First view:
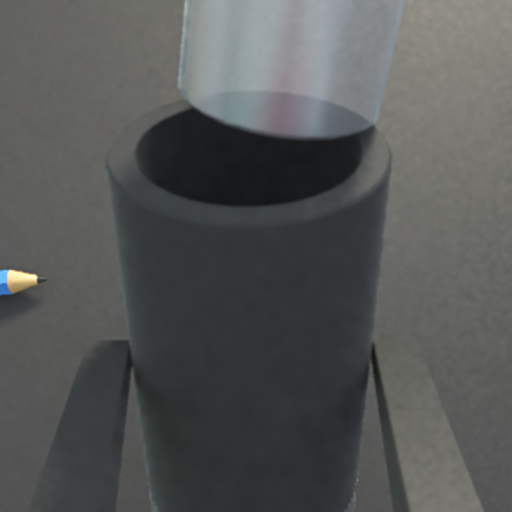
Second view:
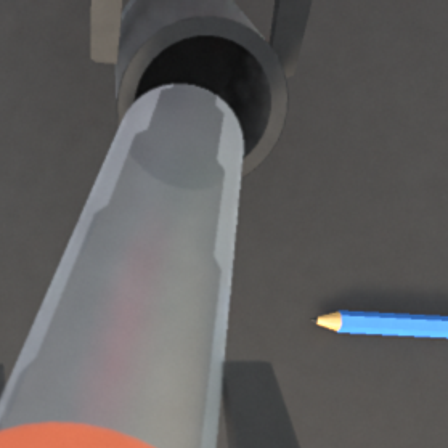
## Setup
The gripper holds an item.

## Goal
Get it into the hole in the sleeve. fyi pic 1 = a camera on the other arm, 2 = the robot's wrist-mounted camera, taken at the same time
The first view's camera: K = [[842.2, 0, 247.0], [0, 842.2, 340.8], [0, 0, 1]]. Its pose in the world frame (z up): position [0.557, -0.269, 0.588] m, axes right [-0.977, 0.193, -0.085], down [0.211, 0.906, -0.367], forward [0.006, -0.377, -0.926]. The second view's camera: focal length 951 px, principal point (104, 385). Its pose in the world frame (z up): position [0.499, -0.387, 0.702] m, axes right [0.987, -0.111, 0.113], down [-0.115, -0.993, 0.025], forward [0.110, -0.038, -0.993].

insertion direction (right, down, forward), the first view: [0.01, 0.77, 0.64]
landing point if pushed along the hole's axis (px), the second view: (179, 143)
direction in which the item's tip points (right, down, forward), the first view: [-0.13, 0.81, 0.57]
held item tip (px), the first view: (278, 103)
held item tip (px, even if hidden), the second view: (179, 146)
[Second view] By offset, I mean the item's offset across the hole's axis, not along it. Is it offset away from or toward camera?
Away
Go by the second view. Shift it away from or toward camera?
Toward
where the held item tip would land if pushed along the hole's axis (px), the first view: (277, 120)
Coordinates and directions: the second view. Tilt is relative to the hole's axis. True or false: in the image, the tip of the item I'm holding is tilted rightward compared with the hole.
True
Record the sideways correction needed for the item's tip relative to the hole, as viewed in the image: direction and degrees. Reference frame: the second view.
Left, 9°
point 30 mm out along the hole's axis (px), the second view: (215, 143)
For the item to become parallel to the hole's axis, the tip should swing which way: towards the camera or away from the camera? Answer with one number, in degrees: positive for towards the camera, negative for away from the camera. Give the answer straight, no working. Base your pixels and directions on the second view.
-1
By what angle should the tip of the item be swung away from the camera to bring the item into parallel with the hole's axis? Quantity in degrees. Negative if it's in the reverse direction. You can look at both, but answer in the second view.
1
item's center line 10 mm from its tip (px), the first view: (289, 30)
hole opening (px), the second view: (202, 107)
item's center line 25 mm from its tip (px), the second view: (169, 187)
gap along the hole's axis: 3 mm
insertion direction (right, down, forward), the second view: [0.00, -0.49, 0.87]
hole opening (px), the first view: (248, 148)
